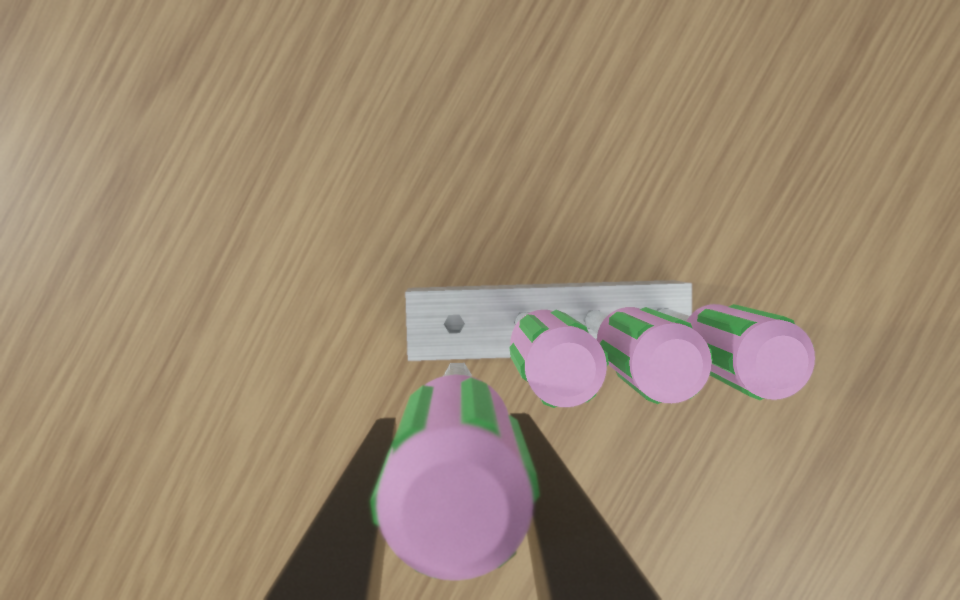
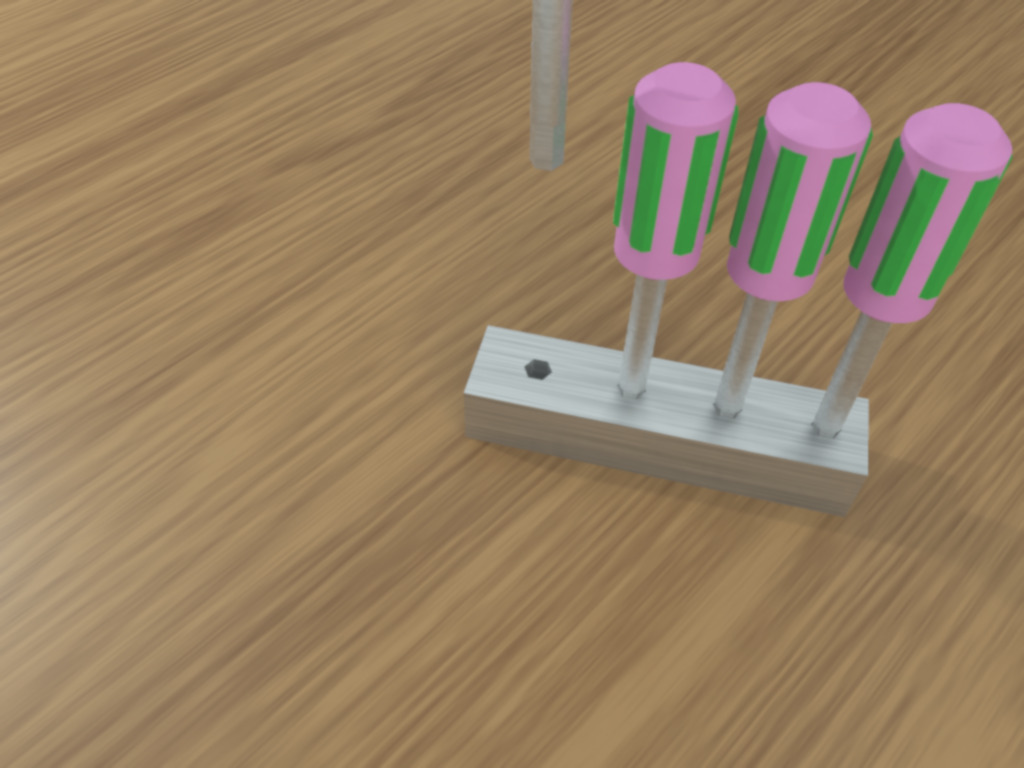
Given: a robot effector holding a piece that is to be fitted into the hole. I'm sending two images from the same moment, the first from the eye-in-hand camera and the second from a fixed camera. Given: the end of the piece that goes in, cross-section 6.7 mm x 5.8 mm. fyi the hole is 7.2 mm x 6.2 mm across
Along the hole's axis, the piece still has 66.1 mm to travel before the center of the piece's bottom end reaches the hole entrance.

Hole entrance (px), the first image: (454, 324)
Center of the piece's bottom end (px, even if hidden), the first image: (457, 374)
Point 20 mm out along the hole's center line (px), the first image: (455, 332)
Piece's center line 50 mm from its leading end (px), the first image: (456, 422)
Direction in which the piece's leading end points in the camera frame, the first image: [-0.03, -0.06, 1.00]
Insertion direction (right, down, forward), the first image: [-0.05, -0.09, 0.99]
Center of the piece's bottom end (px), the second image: (546, 162)
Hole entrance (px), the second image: (538, 369)
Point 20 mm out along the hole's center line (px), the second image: (541, 313)
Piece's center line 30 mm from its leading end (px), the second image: (552, 13)
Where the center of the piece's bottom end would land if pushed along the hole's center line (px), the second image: (533, 381)
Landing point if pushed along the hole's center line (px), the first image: (454, 336)
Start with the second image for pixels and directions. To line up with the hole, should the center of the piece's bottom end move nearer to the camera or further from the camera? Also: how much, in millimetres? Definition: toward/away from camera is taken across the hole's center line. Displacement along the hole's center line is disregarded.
Further, 4 mm
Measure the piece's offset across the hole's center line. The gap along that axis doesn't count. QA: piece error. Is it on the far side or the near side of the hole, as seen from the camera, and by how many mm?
Near side, 4 mm
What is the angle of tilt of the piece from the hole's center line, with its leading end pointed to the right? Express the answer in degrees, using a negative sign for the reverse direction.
+1
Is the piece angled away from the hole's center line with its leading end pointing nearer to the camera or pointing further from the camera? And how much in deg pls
Nearer, 2°
